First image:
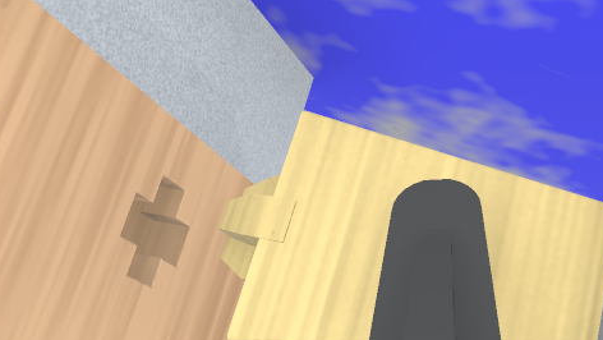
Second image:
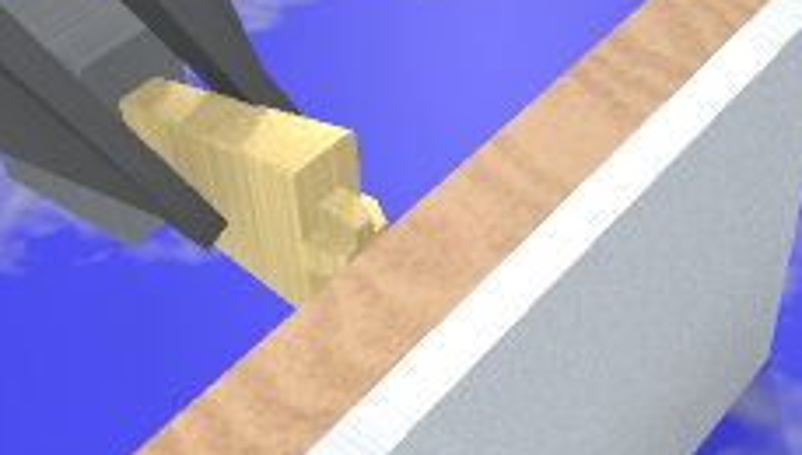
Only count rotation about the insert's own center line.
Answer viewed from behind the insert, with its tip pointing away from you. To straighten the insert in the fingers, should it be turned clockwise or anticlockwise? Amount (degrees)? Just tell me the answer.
24° clockwise
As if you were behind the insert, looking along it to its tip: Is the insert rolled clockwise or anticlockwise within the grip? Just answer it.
anticlockwise
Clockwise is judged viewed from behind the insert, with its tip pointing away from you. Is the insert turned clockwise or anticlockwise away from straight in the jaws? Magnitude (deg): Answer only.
24° anticlockwise
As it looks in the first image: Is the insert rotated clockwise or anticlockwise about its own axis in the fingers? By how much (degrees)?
24° anticlockwise
